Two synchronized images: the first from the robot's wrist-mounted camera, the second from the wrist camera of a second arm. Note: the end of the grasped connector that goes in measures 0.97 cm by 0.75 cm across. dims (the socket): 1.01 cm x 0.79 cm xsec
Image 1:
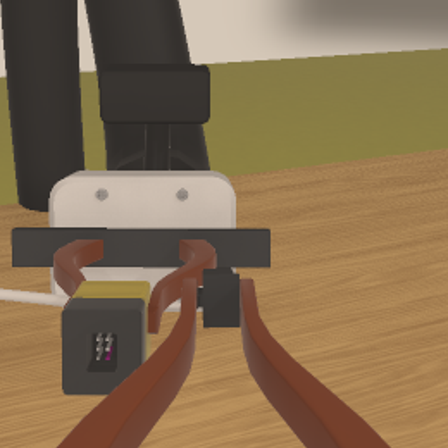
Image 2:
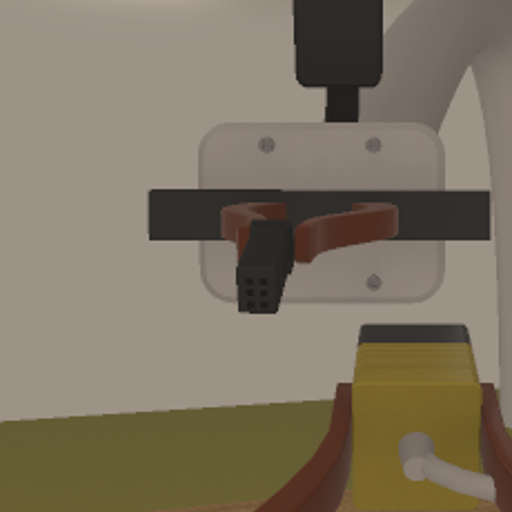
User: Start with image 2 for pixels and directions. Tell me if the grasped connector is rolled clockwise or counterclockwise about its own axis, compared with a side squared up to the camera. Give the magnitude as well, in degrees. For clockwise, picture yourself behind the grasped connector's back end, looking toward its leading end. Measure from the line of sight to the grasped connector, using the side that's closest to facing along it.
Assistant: clockwise, 19°
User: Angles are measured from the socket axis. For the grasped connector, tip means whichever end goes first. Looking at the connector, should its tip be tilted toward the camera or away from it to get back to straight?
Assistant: toward
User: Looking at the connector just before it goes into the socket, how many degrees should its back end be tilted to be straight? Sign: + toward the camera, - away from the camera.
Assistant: -9°
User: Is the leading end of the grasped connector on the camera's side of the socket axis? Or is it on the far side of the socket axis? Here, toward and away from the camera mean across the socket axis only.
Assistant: camera's side
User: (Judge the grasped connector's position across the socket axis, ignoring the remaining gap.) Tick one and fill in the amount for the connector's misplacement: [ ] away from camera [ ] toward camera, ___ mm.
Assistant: Toward camera, 10.6 mm
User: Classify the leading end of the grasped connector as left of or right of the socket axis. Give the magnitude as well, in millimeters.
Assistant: left, 32.2 mm
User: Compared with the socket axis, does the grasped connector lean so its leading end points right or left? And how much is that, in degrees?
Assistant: right, 3°
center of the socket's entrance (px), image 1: (101, 353)
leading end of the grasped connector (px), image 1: (217, 287)
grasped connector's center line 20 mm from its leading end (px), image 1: (221, 300)
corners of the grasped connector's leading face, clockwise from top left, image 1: (202, 268), (232, 267), (233, 307), (203, 308)
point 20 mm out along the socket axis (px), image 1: (86, 389)
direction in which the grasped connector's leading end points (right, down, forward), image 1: [-0.02, 0.08, 1.00]
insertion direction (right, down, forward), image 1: [-0.01, -0.08, 1.00]
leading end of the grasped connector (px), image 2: (256, 291)
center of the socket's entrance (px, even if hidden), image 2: (413, 378)
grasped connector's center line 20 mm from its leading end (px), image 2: (271, 245)
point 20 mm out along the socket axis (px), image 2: (412, 338)
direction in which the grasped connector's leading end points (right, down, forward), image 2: [0.01, 0.40, -0.92]
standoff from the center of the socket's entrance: 0.9 mm
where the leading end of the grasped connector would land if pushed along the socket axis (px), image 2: (255, 293)
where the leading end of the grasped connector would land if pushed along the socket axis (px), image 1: (217, 286)
